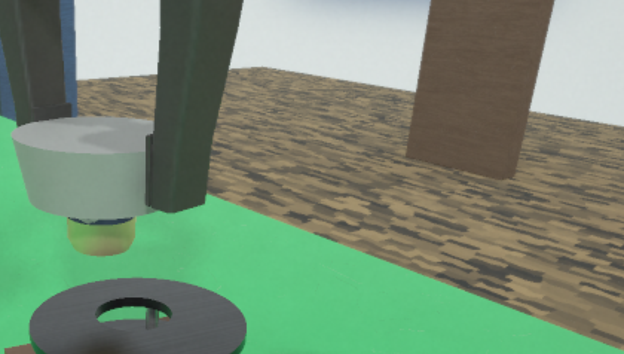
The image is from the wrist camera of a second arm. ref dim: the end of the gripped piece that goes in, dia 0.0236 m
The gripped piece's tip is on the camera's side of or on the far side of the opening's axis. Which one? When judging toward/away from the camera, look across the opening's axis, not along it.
far side

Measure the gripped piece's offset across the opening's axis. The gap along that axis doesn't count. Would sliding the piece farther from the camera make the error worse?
Yes
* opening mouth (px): [133, 313]
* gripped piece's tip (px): [101, 246]
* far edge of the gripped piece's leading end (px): [102, 236]
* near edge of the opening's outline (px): [134, 331]
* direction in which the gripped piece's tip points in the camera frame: [-0.03, 0.91, 0.41]
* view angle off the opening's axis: 64.0°
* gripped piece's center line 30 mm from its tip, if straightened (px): [100, 161]
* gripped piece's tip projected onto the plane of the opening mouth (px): [102, 298]
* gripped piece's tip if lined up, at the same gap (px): [134, 258]
